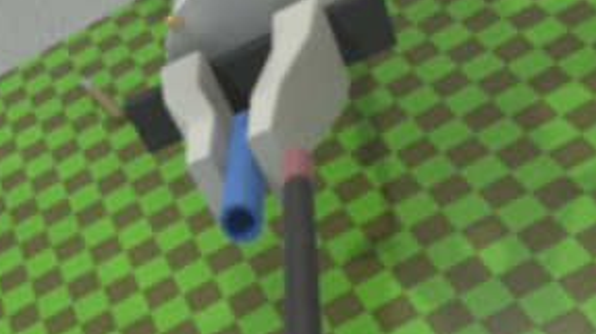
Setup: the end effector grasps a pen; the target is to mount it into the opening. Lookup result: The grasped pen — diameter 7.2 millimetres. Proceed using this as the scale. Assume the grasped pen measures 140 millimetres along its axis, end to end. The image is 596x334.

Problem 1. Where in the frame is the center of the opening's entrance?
(241, 223)
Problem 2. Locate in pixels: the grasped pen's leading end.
(296, 159)
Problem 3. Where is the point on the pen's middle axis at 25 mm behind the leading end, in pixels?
(299, 216)
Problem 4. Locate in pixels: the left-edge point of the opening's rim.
(225, 221)
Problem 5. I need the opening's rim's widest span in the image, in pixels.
33
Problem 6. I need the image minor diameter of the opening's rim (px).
29
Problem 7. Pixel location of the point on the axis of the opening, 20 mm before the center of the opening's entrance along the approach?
(236, 270)
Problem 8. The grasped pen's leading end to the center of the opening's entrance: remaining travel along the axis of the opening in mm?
5.3 mm
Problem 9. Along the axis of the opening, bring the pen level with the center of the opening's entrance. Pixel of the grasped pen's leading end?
(297, 148)
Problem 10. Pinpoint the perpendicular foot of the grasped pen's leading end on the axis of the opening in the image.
(240, 235)
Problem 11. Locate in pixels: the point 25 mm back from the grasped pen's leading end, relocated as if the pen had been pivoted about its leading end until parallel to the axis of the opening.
(295, 221)
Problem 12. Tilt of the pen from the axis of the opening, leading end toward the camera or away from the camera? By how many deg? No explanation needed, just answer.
2.5 degrees away
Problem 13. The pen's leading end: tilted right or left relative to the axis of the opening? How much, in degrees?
1.8 degrees left
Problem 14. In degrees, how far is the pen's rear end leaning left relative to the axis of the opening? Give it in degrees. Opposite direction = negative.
-1.8
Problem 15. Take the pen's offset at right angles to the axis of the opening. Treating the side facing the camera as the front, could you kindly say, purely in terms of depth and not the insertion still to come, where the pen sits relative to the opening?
In front of it
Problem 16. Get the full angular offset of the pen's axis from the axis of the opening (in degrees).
3.1
